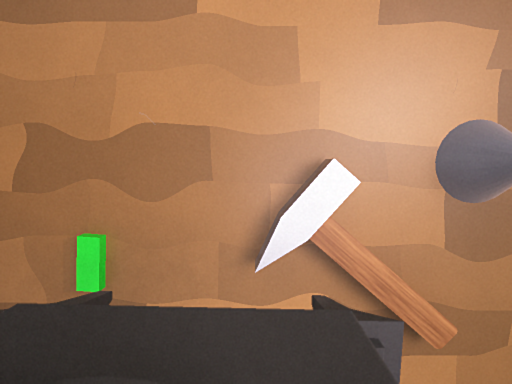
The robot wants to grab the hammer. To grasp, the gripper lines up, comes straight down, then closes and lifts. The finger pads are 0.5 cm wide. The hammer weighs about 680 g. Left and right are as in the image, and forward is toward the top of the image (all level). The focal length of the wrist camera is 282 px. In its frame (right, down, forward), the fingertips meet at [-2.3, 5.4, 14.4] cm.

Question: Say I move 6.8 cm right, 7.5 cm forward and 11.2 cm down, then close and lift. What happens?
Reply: It slips out as the fingers close.

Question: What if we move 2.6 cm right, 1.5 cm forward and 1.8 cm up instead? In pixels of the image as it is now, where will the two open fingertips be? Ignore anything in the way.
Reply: [148, 280] and [378, 284]

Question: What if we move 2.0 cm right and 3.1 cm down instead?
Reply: [170, 271] and [334, 275]

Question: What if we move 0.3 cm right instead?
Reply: [118, 295] and [317, 299]

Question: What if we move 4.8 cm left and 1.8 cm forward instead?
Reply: [15, 259] and [216, 264]

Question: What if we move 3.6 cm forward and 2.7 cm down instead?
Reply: [132, 216] and [304, 220]

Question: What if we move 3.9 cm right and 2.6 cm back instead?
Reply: [188, 342] and [385, 346]

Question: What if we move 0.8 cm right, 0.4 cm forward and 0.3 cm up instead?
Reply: [124, 289] and [328, 293]

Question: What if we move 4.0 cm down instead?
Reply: [143, 266] and [299, 270]
